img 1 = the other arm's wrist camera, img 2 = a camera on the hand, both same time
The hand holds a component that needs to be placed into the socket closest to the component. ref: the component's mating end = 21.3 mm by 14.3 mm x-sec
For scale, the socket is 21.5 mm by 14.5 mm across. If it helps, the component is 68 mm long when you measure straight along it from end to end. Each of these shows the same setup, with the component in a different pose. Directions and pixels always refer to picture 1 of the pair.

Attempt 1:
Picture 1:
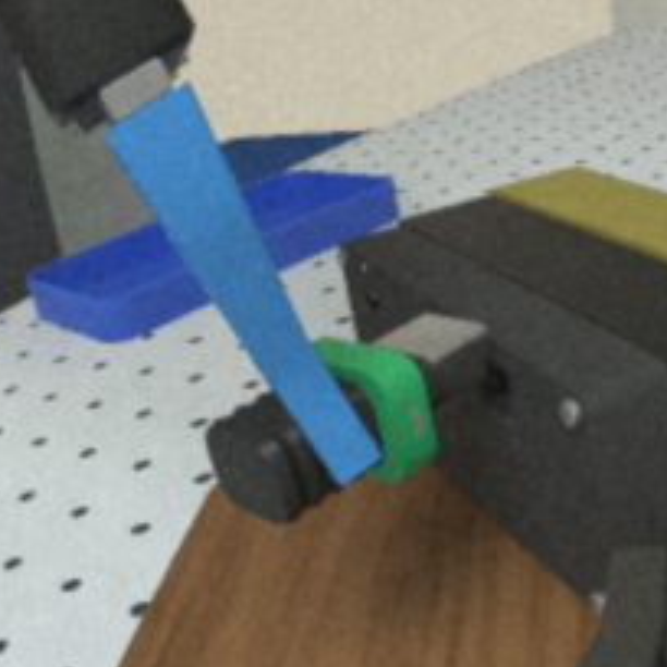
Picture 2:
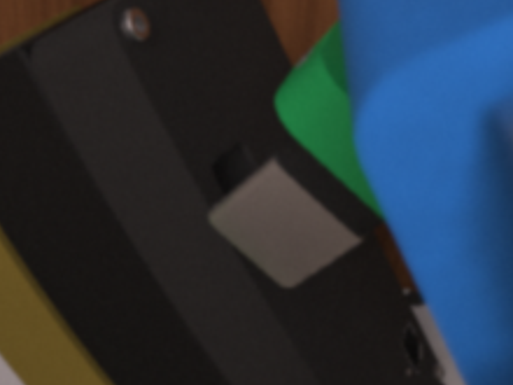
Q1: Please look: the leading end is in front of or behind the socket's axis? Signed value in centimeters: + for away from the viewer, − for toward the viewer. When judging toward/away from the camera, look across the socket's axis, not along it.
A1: -0.3
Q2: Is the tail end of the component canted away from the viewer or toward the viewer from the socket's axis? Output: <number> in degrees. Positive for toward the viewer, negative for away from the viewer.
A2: 20
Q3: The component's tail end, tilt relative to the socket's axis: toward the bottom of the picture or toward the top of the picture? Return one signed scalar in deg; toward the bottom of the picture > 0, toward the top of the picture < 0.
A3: 10
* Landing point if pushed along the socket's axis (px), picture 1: (478, 338)

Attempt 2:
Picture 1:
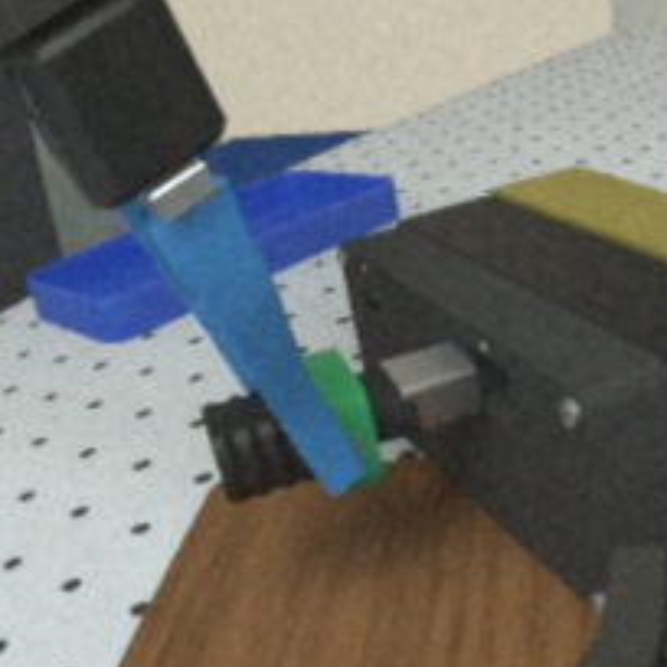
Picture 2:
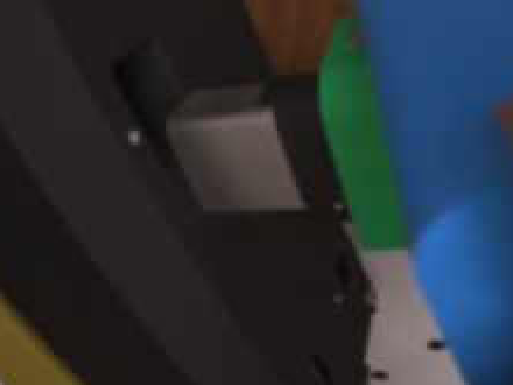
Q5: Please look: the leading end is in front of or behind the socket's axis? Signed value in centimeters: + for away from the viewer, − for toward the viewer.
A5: 1.1
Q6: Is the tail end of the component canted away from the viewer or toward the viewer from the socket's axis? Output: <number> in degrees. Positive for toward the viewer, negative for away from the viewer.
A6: -5
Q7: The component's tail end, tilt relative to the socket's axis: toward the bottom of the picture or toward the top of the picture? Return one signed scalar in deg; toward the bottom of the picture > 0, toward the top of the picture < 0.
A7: -3
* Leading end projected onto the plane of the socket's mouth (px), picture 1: (471, 376)

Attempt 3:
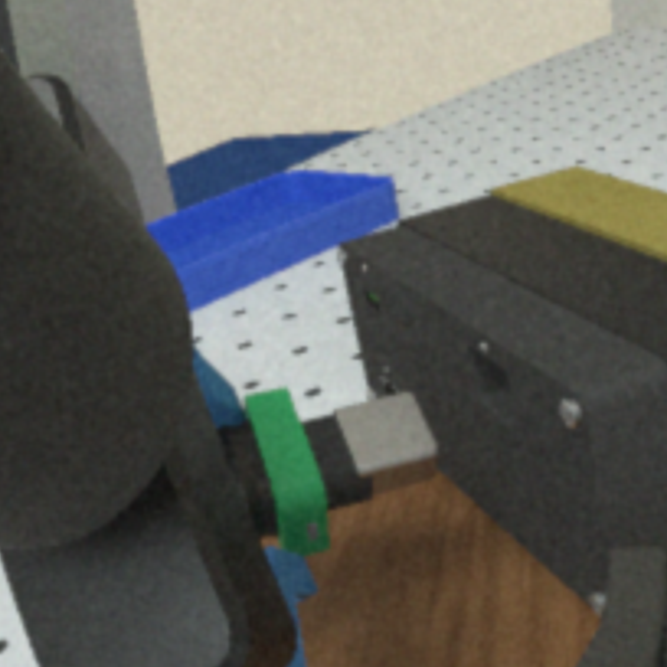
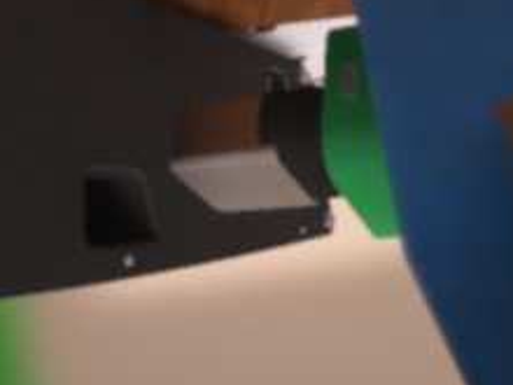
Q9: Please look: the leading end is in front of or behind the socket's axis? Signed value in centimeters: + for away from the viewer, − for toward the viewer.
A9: 0.3
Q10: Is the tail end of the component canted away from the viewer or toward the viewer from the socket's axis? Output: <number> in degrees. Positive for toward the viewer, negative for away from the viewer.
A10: -2
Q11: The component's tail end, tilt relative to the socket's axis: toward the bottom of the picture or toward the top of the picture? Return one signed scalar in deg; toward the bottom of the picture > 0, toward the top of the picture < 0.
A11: -6
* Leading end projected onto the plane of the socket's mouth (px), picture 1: (496, 411)

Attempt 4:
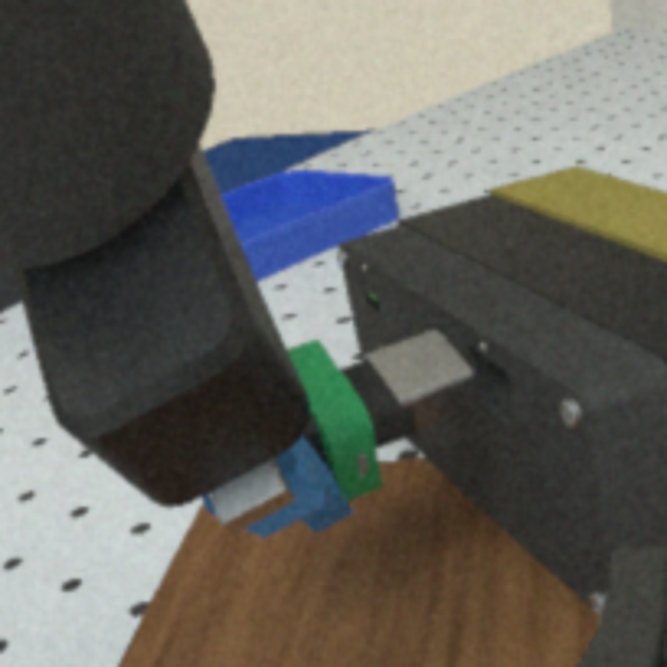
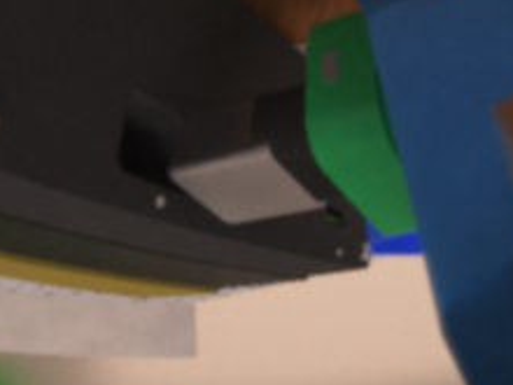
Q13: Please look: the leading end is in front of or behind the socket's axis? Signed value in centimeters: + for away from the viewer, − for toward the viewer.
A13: 0.3
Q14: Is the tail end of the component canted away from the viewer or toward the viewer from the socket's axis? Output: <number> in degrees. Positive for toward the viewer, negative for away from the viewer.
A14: -1
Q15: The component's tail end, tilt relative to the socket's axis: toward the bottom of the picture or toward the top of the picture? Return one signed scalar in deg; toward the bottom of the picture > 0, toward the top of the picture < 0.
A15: 1
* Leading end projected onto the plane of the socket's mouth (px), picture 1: (478, 363)

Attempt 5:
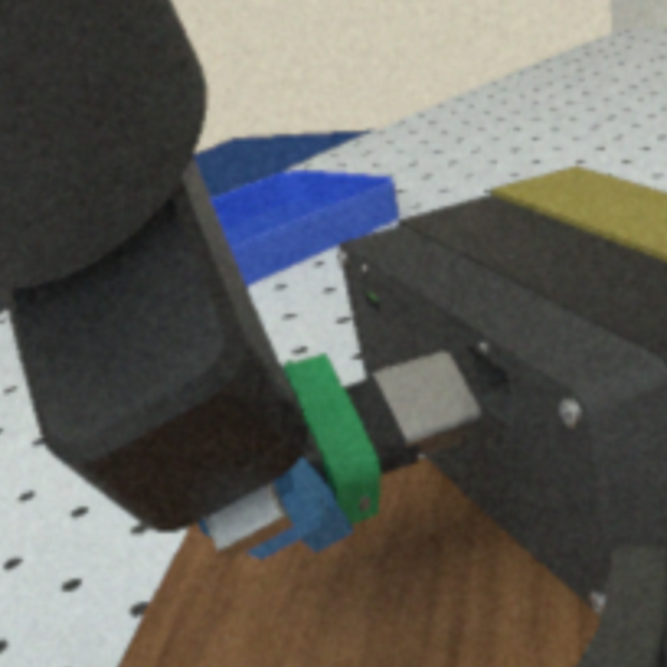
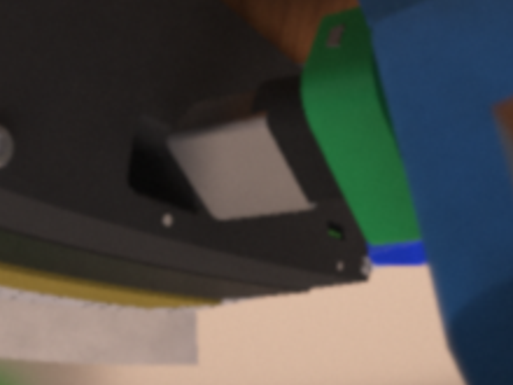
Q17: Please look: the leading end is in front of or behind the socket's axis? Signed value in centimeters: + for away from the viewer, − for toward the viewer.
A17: 0.0
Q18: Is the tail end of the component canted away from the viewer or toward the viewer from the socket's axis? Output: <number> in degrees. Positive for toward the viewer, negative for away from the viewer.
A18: 0
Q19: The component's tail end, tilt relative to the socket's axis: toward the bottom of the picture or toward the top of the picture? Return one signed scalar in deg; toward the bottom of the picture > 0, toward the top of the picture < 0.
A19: -2
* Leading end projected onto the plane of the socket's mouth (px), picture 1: (491, 386)
